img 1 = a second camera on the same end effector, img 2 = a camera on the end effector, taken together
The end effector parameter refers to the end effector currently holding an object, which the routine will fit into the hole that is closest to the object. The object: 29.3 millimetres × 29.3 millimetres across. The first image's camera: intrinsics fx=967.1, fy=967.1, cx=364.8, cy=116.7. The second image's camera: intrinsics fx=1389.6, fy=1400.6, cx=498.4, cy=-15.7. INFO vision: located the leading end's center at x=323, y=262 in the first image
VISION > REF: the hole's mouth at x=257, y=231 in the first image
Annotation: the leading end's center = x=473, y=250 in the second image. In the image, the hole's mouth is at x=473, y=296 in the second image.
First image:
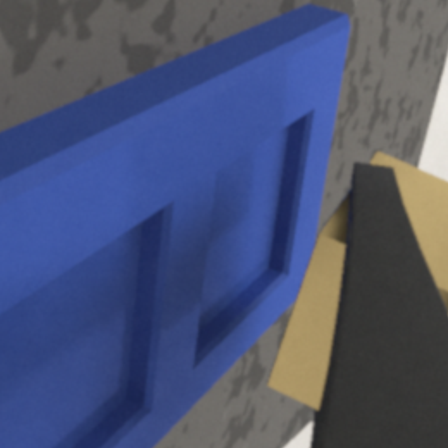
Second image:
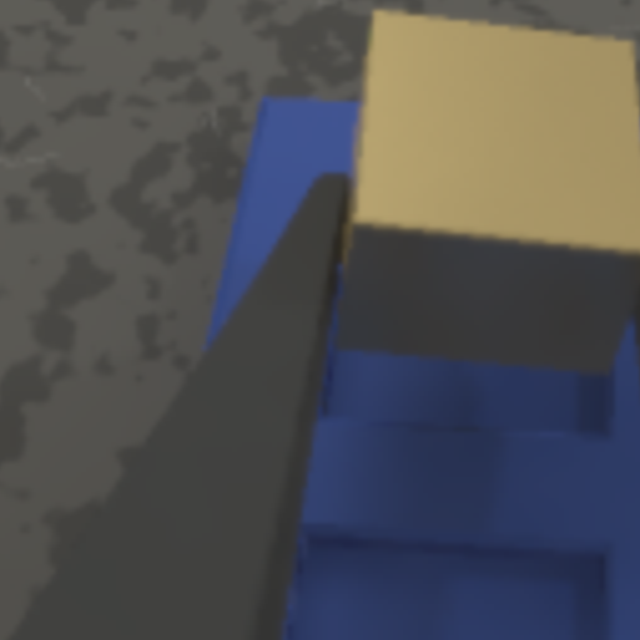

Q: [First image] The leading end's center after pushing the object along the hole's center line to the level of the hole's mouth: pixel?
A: x=252, y=237
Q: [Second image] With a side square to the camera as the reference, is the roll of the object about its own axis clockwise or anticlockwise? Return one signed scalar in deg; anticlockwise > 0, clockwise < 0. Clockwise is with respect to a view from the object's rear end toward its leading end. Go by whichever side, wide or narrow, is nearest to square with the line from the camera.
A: 11
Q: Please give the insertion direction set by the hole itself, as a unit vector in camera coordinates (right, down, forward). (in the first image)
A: [-0.92, -0.27, 0.29]
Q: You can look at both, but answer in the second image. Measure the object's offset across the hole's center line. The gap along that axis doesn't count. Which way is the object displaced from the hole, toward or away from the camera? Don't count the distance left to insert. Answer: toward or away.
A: toward
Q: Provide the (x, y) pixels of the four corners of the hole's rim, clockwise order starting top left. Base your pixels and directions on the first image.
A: x=219, y=175, x=311, y=114, x=287, y=274, x=196, y=362
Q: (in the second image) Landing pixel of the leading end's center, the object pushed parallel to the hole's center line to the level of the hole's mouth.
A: x=475, y=309
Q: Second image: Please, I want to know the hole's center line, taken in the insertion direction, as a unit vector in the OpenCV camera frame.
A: [0.00, 0.68, 0.73]
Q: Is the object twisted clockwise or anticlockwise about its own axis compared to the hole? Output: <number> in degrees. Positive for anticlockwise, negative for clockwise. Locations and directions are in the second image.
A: 3
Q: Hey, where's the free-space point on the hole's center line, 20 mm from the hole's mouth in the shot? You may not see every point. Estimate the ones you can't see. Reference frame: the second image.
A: x=470, y=201
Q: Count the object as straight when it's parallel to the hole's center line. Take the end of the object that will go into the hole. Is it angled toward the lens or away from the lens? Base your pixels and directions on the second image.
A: Toward the lens
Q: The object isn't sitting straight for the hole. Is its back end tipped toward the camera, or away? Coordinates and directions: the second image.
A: Away
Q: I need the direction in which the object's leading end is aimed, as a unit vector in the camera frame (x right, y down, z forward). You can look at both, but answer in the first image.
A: [-0.91, -0.39, 0.14]
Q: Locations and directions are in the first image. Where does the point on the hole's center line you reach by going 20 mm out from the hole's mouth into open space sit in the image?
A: x=368, y=270
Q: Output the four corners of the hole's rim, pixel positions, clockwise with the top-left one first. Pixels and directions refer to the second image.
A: x=357, y=178, x=608, y=191, x=605, y=431, x=320, y=415
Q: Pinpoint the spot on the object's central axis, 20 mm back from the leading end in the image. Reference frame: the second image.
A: x=503, y=130
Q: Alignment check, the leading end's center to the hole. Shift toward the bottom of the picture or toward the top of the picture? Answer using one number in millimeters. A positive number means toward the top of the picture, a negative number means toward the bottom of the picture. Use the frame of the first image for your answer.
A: 1.2
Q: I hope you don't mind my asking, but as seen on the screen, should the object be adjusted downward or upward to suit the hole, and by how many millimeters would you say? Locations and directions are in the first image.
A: Upward, 1.2 mm
